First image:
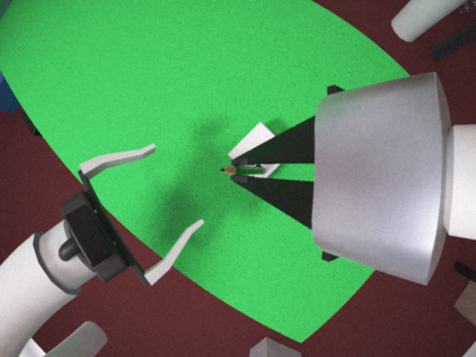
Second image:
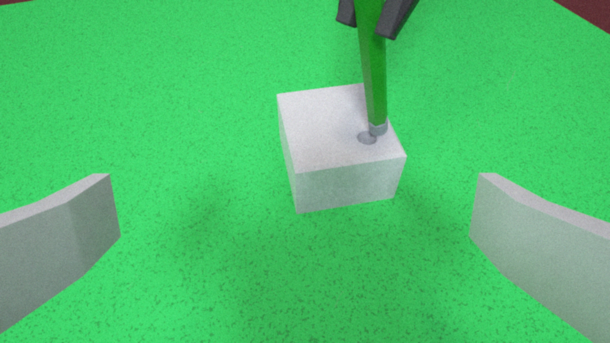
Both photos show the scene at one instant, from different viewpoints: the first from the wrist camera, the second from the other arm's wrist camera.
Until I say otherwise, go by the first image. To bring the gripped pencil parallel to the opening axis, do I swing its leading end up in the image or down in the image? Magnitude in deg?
2° up

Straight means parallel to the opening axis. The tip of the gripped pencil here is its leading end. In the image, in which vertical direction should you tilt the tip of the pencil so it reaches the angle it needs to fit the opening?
Up

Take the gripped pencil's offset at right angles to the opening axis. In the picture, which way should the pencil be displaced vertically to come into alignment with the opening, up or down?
Up

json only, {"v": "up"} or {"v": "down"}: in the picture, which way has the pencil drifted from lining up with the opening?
{"v": "down"}

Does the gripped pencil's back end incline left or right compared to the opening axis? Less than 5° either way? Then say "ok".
left

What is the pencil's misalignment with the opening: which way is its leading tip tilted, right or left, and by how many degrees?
Right, 20 degrees

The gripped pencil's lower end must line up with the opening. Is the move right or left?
left
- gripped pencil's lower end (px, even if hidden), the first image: [262, 170]
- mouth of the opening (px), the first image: [258, 168]
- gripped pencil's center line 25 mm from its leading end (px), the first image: [255, 170]
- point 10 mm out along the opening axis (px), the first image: [258, 168]
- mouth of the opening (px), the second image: [367, 136]
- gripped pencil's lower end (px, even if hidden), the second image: [378, 128]
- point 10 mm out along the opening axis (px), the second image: [370, 122]
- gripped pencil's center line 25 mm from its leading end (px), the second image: [376, 101]
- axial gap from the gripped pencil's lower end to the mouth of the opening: 3.4 mm
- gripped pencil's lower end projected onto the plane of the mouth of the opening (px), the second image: [377, 133]
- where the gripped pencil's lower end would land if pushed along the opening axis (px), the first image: [262, 170]

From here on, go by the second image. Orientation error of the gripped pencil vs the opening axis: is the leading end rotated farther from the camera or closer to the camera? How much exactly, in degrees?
19° farther

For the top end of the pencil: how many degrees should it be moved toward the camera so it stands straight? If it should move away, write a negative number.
-19°
